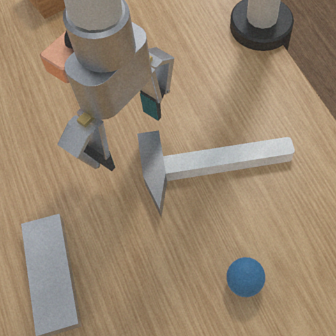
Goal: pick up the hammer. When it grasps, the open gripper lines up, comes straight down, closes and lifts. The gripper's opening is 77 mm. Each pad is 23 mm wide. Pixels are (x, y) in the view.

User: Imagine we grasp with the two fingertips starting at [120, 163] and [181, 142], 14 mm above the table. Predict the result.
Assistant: It's held firmly, and lifts cleanly.
